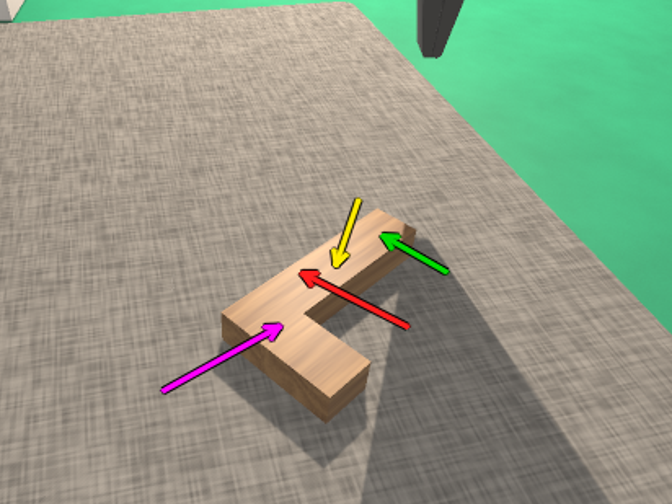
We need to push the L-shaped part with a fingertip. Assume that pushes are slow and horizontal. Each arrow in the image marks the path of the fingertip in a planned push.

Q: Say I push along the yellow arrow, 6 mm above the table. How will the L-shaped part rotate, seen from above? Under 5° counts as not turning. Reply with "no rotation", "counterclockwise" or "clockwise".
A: clockwise
